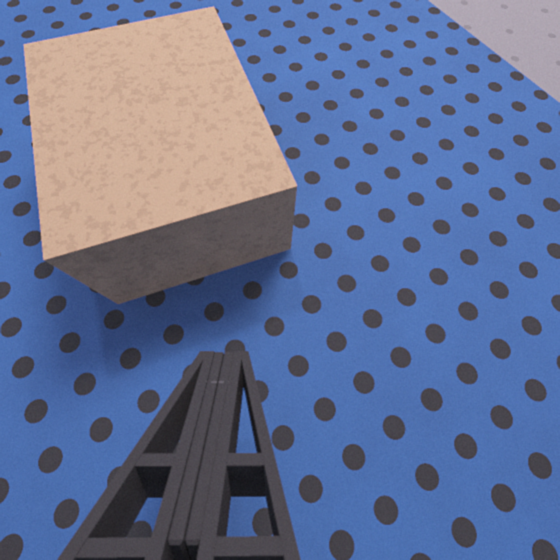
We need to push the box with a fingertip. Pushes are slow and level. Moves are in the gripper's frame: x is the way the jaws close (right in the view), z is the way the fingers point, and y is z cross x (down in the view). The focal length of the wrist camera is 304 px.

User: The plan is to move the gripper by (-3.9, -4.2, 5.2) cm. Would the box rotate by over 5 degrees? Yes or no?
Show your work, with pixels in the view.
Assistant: The push goes from (225, 365) to (128, 172).
In the view, it goes mostly up.
The center of mass is at (166, 153). Projected to the push's height, it's at (157, 133).
The push's line passes left of the center of mass.
Pushing up, left of the center of mass, turns it clockwise.
Answer: Yes
